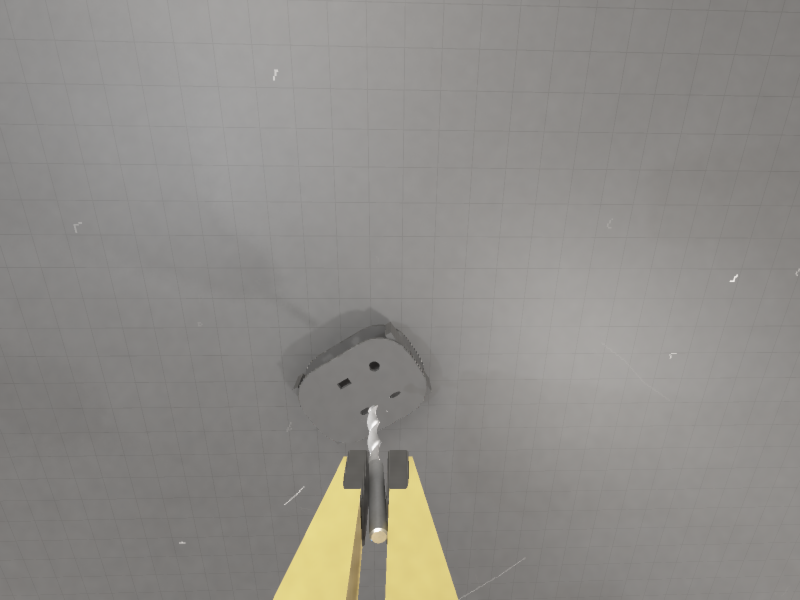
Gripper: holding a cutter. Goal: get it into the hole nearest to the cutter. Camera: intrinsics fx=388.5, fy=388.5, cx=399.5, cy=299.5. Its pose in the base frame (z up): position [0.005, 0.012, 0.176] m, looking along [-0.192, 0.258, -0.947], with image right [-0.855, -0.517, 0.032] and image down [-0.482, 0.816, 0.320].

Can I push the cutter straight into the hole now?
No. Swing the cutter's back end 3.2 degrees left and 2.8 degrees farther from the camera, pivoting on its leading end. Move the cutter 4.9 mm closer to the camera. Then guide it straight in.

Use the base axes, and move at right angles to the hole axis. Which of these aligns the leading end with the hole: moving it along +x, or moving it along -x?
+x

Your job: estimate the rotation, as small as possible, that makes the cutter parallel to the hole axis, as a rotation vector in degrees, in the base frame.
[-4, 2, 0]

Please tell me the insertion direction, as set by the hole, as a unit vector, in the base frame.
[0.00, 0.00, -1.00]

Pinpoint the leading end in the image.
(372, 408)

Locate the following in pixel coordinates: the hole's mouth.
(374, 366)

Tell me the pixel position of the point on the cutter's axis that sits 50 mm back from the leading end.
(377, 506)

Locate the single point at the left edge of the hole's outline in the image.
(368, 366)

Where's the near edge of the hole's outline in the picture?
(374, 361)

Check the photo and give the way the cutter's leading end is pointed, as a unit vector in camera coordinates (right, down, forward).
[-0.09, -0.28, 0.96]

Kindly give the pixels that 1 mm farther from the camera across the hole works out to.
1.9

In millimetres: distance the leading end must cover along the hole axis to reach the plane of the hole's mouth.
25.8 mm

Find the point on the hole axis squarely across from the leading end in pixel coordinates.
(372, 397)

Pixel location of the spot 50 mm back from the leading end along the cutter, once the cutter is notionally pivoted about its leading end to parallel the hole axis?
(366, 513)

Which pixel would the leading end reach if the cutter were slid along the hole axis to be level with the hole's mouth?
(374, 376)
